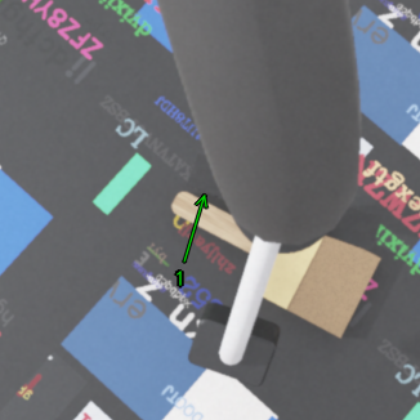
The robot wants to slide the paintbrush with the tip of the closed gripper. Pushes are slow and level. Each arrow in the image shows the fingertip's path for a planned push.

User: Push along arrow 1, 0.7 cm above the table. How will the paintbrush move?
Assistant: It slides, and turns clockwise by about 15° (seen from above).

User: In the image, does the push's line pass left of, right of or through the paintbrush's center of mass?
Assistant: Left of it

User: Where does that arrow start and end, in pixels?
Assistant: From (184, 261) to (204, 195)
